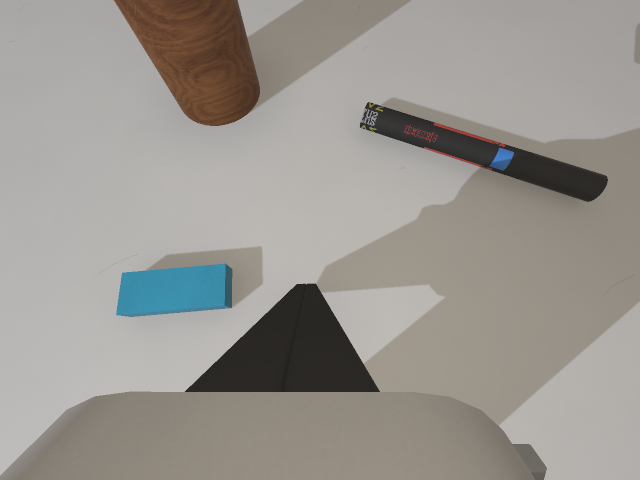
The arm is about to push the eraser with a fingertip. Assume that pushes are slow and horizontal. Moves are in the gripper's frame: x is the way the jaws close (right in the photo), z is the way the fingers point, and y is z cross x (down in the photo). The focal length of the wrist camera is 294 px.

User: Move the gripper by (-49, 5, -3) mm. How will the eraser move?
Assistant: It slides, and turns clockwise by about 10° (seen from above).

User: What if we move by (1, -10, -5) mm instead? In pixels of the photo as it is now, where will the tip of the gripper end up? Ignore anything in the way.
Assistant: (307, 277)
